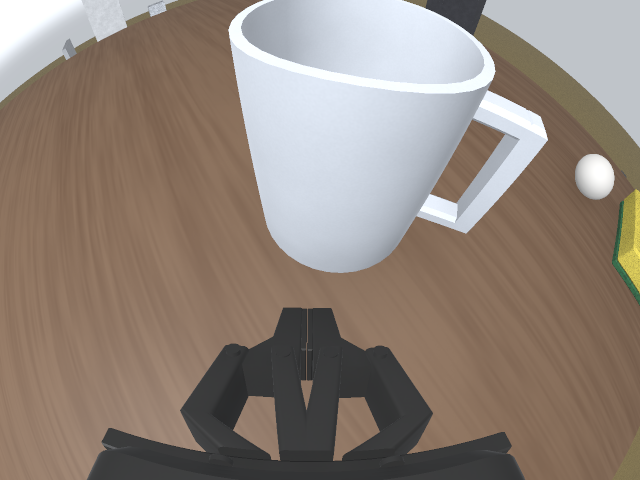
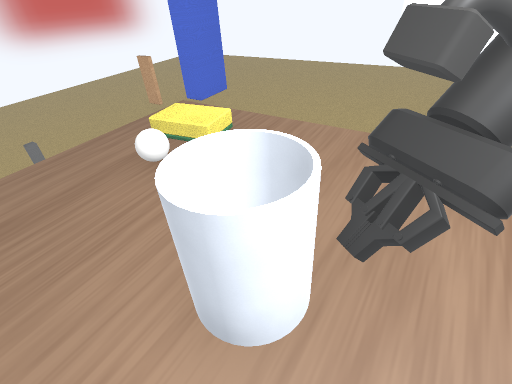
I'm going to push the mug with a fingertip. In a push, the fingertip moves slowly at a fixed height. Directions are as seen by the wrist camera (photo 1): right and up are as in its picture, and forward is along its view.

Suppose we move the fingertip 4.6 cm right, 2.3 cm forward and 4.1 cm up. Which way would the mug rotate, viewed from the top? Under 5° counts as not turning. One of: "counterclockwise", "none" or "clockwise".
counterclockwise

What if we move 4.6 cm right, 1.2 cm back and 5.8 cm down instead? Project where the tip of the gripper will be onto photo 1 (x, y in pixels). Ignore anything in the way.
[414, 450]
